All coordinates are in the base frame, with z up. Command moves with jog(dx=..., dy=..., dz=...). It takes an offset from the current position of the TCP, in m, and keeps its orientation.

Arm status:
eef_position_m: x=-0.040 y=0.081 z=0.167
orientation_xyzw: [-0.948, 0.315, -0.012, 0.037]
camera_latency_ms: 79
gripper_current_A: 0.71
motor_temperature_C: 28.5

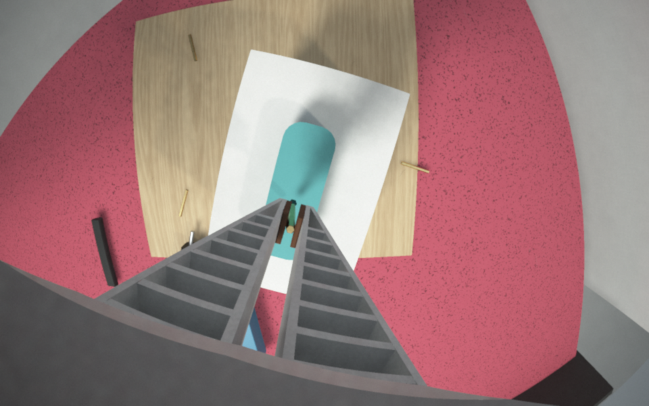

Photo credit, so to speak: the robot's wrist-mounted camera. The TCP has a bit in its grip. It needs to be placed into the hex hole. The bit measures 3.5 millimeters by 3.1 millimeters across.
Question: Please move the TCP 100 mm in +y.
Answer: jog(dx=0.000, dy=0.100, dz=0.000)
